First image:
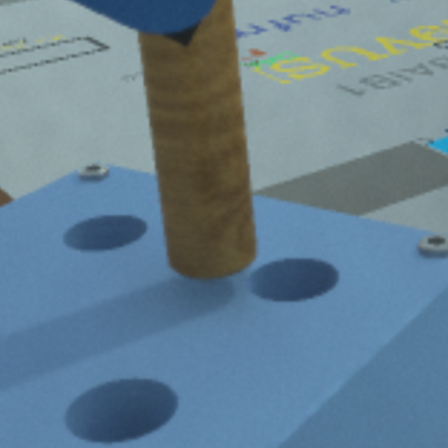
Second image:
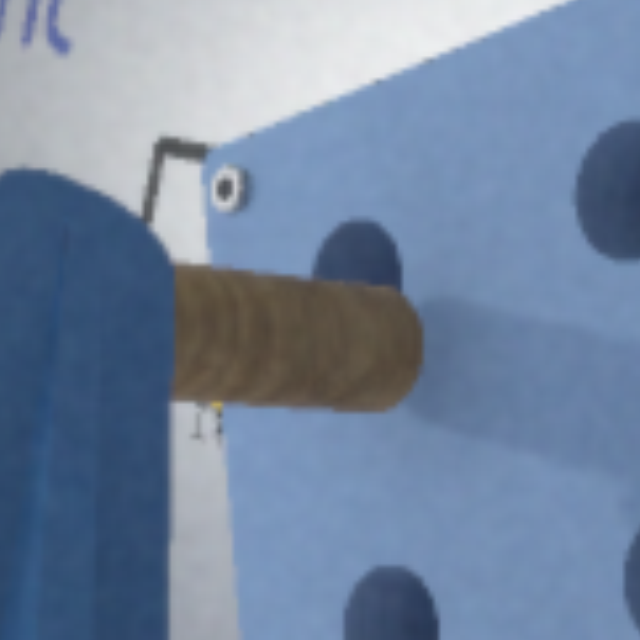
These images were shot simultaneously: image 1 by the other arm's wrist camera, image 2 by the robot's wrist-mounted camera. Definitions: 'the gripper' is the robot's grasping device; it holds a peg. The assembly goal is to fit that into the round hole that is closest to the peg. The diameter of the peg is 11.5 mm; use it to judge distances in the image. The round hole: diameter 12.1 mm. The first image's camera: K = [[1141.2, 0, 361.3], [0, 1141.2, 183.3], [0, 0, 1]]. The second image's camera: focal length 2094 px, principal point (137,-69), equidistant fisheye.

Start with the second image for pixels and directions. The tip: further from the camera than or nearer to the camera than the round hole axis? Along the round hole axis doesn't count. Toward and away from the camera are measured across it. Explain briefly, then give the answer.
The second image: tip at (382,350), round hole at (355,282)
The first image: tip at (213,261), round hole at (293,279)
Let g be the gap along the axis, d the offset away from the second image's camera, and s the offset downward in the second image
s ≈ 6.0 mm
In the second image it looks -3.2 mm out along the axis: 0.71 g + 0.71 d - 0.02 s = -3.2
In the first image it looks -10.0 mm across the axis (right is positive): 0.8 d - 0.6 s = -10.0
Solving: g = 3.7 mm, d = -8.0 mm
So: Nearer
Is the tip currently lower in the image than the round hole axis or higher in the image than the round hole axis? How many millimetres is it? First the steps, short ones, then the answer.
Tip at (382,350), round hole at (355,282)
Gap along the axis ≈ 3.6 mm
Pushed straight in, it lands at (410,352)
Its miss has a component of 64.6 px toward the bottom of the picture
Scale that way ≈ 10.75 px/mm
Offset = 64.6 / 10.75 = 6.0 mm
So: 6.0 mm lower
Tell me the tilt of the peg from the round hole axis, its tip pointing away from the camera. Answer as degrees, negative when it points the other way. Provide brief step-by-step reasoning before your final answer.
If it were straight, the peg would be seen about 44° from end-on
It's seen about 44° from end-on
Its tail end leans 44 - 44 = 0°
So: 0
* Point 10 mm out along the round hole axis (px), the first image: (287,209)
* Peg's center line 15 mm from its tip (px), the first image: (201,153)
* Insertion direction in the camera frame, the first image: [0.05, 0.92, 0.39]
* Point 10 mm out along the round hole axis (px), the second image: (278,272)
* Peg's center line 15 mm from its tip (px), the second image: (260,339)
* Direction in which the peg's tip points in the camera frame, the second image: [0.77, 0.19, 0.61]
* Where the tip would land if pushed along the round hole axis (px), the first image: (216,285)
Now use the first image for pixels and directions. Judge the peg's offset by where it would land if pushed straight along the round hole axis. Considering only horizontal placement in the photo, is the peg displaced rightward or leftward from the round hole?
It's displaced leftward.
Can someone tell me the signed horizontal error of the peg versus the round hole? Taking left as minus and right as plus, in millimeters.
-10.0 mm
